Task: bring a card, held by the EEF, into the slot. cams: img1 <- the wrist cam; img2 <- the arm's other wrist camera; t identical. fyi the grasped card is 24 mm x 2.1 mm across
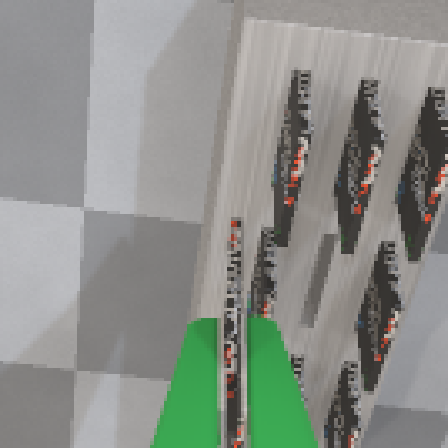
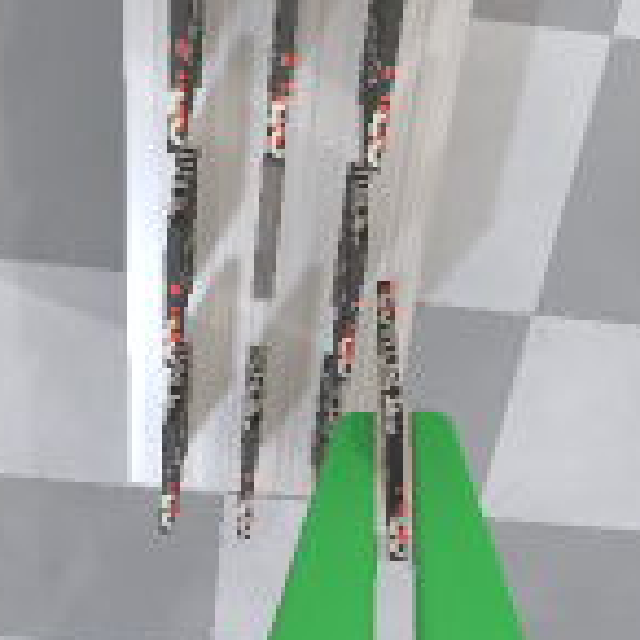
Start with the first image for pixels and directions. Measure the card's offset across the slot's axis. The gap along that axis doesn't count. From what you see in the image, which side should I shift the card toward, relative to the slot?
The right

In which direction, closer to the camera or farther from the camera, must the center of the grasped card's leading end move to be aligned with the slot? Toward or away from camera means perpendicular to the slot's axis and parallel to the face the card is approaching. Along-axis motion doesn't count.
Farther

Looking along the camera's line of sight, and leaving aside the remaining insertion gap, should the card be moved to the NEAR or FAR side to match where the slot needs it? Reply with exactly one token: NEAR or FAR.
FAR

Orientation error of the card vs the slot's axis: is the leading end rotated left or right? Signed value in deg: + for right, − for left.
1

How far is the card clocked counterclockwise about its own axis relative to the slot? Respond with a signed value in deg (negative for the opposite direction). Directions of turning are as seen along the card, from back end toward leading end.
9

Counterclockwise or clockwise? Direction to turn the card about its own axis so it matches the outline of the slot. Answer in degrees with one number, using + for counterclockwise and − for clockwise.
-9
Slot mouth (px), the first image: (317, 282)
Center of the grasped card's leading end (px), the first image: (237, 269)
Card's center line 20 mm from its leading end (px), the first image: (233, 338)
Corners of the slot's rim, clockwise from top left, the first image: (322, 233), (338, 235), (313, 327), (298, 325)
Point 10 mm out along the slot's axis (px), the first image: (320, 313)
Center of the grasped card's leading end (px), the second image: (384, 347)
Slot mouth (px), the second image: (267, 230)
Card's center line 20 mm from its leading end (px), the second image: (391, 438)
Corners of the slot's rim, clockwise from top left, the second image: (262, 153), (285, 155), (272, 301), (251, 299)
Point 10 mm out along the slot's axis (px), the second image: (264, 269)
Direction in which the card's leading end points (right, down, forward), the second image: [-0.03, -0.71, 0.71]
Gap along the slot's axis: 11.9 mm
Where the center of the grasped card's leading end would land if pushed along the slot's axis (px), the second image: (383, 299)
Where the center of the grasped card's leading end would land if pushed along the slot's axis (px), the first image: (237, 232)
